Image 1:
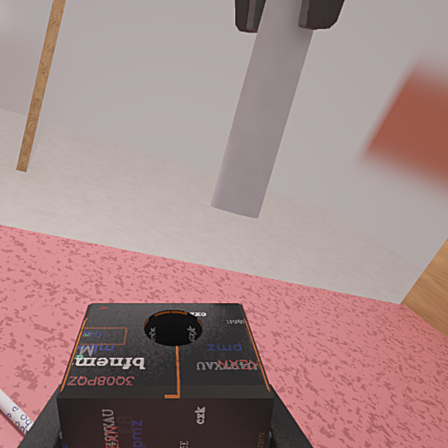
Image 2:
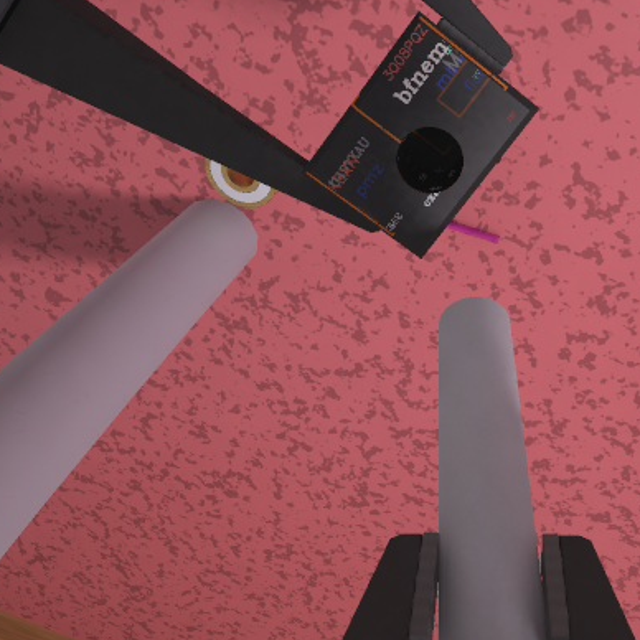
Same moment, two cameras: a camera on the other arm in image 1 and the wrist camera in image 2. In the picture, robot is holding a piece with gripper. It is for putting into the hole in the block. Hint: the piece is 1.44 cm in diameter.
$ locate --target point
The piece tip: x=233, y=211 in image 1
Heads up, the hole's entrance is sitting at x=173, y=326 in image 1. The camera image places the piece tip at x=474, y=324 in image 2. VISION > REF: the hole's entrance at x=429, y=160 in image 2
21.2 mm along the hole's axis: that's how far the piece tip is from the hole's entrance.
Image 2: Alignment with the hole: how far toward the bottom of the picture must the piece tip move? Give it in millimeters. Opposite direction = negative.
-30.3
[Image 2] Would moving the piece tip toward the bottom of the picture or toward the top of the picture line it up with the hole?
Up
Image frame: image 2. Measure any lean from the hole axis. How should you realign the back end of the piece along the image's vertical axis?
Tilt it up
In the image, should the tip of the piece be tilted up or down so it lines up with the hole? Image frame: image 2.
down
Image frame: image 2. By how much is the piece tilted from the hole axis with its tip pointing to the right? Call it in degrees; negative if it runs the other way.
-1
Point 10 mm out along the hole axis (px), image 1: x=173, y=292
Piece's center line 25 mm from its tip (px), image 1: x=258, y=126
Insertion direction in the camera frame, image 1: [0.00, 0.93, 0.38]
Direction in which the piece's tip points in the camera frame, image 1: [-0.25, 0.96, 0.15]
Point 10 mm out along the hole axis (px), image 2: x=427, y=167
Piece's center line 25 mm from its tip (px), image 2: x=480, y=419
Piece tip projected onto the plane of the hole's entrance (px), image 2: x=473, y=290
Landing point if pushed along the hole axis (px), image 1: x=229, y=275
